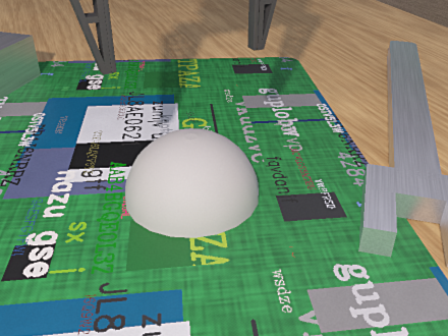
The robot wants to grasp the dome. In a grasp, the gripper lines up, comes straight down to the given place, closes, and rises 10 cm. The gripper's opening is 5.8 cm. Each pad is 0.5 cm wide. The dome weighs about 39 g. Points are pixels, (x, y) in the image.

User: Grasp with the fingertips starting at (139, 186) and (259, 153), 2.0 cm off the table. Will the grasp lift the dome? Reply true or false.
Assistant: false
